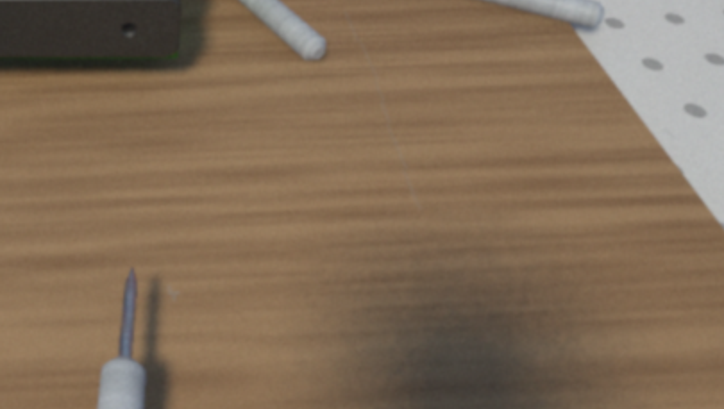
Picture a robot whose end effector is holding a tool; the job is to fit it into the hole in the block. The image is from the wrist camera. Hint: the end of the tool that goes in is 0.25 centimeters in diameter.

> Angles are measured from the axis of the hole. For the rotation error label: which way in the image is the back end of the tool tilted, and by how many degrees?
Left, 5°
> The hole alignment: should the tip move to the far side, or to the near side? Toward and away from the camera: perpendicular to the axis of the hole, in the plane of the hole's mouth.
near side
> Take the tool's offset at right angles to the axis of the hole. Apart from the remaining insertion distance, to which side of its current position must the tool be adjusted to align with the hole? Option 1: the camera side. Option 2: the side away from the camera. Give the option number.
1
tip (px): (132, 267)
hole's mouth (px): (128, 29)
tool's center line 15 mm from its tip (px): (126, 340)
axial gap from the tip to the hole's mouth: 62.0 mm
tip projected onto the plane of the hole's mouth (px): (127, 52)
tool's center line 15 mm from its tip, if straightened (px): (134, 340)
